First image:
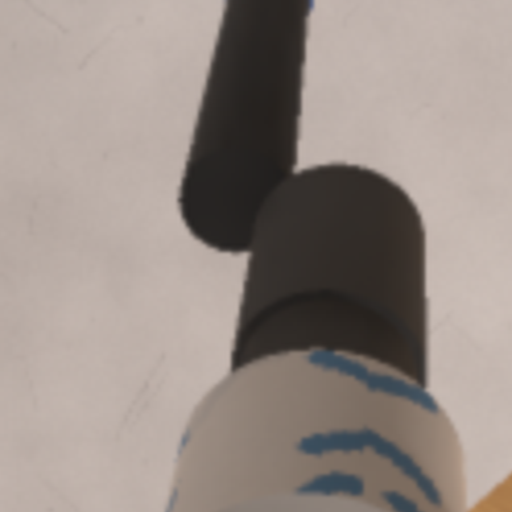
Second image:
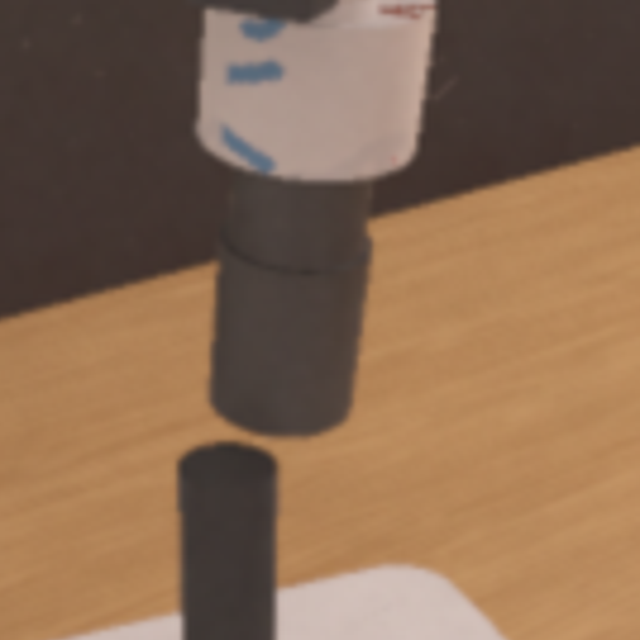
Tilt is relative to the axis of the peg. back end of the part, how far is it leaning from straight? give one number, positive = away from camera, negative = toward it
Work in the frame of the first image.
+5°
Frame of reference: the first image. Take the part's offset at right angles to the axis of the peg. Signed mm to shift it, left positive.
10 mm
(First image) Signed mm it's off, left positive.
-10 mm
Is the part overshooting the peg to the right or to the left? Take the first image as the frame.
right
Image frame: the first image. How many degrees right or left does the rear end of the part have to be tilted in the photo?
2° right.
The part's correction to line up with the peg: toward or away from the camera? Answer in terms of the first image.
Toward
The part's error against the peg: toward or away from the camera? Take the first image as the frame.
Away
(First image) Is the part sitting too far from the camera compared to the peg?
Yes
